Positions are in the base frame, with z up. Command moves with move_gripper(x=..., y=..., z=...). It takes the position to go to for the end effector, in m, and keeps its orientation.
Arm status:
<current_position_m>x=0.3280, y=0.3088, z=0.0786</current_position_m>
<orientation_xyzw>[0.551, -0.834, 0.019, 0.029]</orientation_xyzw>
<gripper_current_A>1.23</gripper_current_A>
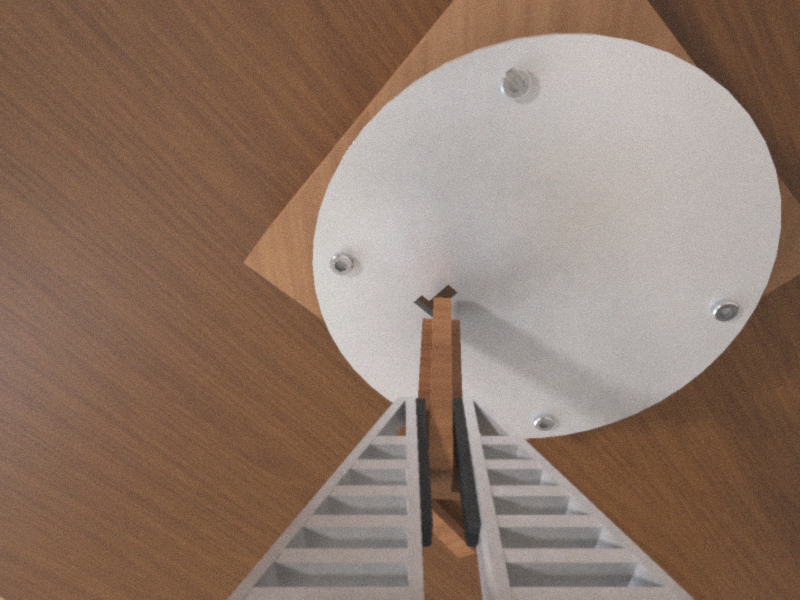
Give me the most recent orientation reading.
[0.551, -0.834, 0.019, 0.029]

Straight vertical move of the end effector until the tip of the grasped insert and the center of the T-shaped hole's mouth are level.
move_gripper(x=0.3280, y=0.3088, z=0.0748)
